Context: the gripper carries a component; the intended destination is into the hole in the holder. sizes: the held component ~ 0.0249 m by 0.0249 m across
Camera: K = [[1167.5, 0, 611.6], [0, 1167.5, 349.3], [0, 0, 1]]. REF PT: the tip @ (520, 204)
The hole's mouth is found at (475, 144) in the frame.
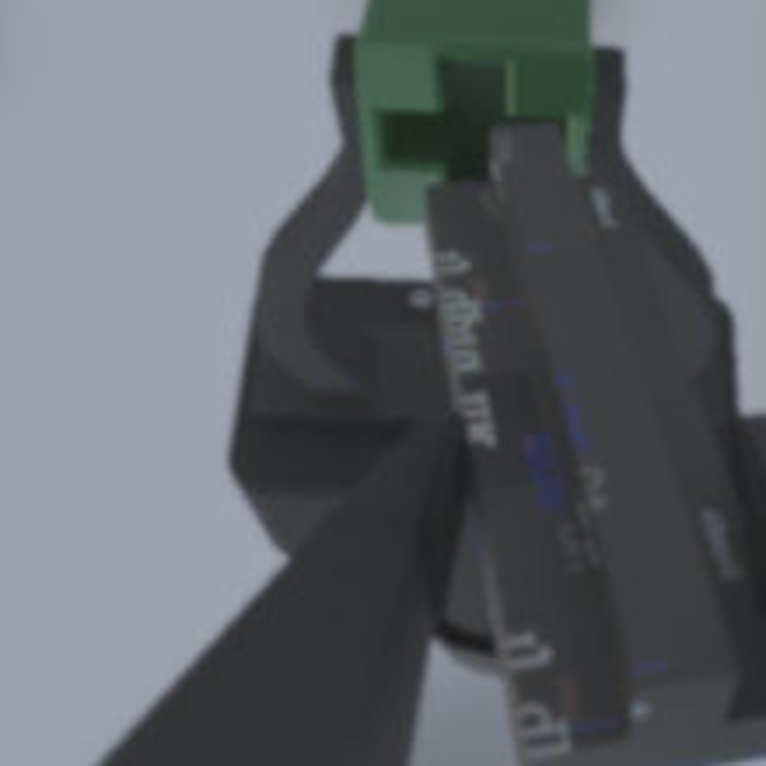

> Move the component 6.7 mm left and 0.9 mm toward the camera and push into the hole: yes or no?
No. Tilt the component's back end 11° left, pivoting on its tip. Then make that move, and guide it straight in.
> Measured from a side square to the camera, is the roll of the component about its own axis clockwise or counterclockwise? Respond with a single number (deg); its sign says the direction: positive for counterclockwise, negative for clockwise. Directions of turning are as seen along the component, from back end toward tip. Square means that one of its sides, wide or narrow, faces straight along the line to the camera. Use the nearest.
-14
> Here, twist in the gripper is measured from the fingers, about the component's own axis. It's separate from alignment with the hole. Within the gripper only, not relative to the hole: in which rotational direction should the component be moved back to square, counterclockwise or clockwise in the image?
Counterclockwise
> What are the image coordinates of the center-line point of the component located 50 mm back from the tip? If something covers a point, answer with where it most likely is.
(602, 509)
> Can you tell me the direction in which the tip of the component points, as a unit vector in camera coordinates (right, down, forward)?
[-0.22, -0.70, 0.68]
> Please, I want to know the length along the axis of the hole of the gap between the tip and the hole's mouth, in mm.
11.0 mm
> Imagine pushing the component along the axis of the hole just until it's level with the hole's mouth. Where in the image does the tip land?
(523, 154)
